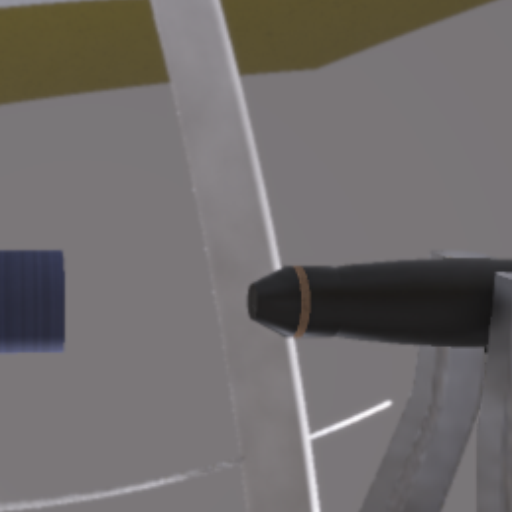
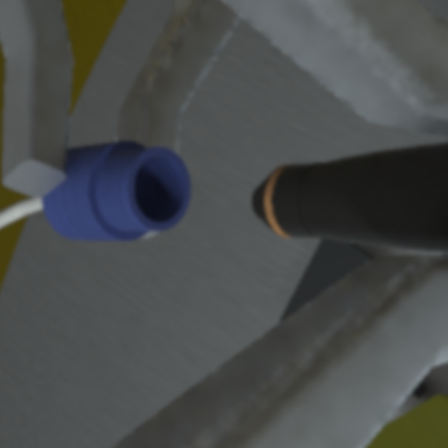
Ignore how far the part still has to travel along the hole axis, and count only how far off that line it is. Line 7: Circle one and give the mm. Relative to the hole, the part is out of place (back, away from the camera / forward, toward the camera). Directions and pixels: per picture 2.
Forward, toward the camera, 0.8 mm

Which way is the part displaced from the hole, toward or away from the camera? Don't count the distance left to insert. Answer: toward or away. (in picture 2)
toward

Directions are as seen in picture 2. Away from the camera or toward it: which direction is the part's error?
Toward the camera.

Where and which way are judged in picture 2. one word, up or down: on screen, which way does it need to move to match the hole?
up

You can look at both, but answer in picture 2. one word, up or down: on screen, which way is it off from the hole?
down
